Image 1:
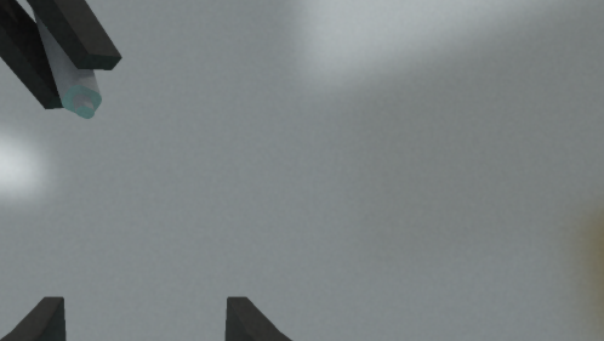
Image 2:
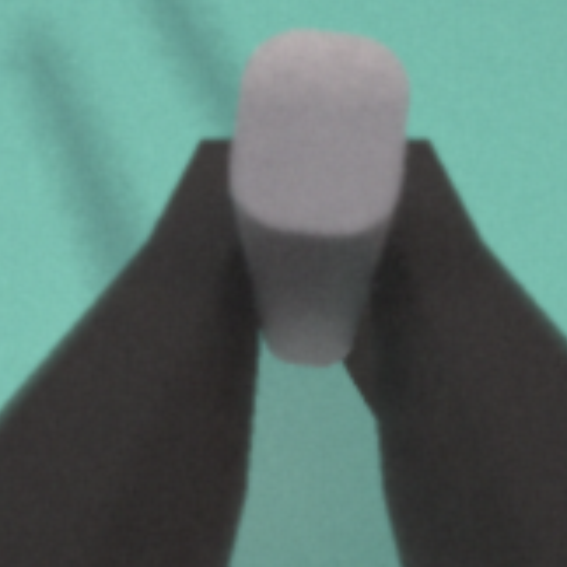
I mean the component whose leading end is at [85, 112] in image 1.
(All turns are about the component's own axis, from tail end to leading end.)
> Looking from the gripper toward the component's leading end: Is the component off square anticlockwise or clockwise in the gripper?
clockwise
